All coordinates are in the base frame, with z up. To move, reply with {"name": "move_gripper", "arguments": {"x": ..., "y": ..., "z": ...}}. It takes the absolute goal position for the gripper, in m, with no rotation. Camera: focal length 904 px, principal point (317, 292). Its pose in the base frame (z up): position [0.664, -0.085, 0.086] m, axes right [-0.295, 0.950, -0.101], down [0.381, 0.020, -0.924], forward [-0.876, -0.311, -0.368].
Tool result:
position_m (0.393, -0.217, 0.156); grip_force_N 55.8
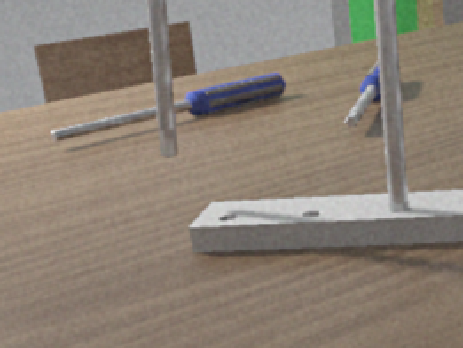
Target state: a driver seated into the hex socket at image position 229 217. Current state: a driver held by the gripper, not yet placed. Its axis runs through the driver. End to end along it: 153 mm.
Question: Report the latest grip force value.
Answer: 55.8 N
